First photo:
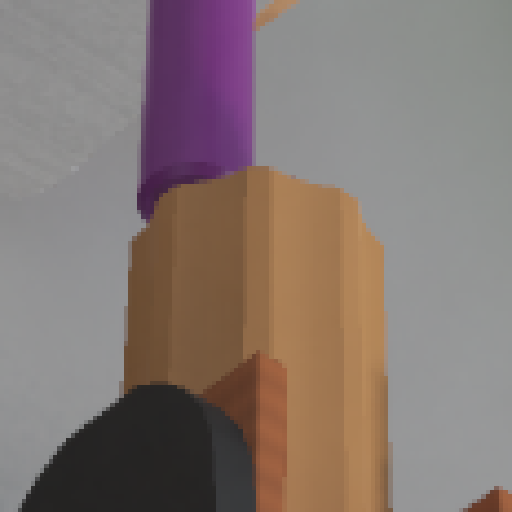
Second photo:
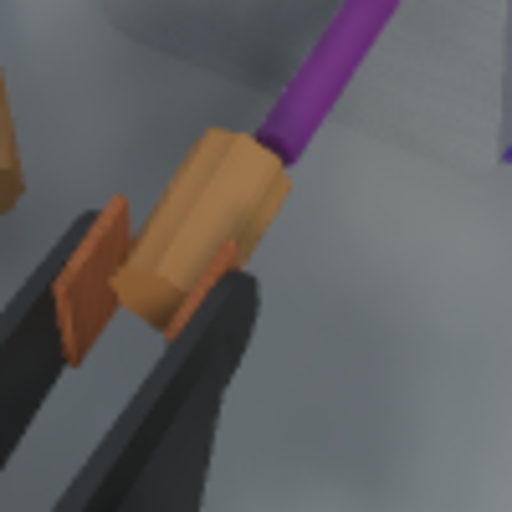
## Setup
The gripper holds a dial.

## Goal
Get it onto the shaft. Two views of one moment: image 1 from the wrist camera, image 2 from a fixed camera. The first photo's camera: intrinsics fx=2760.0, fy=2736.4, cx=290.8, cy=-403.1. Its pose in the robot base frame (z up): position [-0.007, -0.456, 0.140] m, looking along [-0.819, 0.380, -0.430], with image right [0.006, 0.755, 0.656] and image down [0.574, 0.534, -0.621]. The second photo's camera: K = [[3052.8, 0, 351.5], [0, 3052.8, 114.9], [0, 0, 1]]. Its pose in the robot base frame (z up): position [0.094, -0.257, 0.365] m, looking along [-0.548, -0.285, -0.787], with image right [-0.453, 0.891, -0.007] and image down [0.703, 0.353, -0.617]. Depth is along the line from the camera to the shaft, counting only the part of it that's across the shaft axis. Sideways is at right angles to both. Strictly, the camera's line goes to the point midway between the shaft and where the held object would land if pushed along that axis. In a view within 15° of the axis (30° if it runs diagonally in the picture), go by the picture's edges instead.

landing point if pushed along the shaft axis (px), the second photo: (269, 124)
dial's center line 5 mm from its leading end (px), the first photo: (255, 319)
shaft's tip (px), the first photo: (194, 209)
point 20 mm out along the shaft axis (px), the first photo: (185, 493)

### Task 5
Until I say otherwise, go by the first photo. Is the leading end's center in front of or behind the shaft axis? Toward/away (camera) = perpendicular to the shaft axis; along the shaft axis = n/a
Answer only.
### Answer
in front

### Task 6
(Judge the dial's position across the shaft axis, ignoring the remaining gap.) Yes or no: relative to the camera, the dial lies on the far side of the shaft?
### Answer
No

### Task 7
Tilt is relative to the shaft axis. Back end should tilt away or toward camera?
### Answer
toward

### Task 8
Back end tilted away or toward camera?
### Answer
away
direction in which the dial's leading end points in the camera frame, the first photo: [0.00, -0.61, 0.80]
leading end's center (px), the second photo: (244, 162)
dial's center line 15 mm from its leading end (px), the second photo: (190, 250)
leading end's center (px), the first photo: (256, 246)
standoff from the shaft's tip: 7.0 mm
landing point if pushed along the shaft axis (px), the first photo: (257, 154)
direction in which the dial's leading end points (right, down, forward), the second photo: [0.43, -0.73, 0.53]
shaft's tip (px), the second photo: (272, 152)

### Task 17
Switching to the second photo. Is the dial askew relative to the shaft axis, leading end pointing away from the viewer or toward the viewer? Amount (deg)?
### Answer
1 deg toward

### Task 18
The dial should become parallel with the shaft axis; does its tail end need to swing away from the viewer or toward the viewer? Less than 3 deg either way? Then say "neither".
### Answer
neither

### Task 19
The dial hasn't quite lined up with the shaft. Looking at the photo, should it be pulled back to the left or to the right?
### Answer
It should be pulled back to the right.

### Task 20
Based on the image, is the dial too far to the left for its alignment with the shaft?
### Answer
Yes
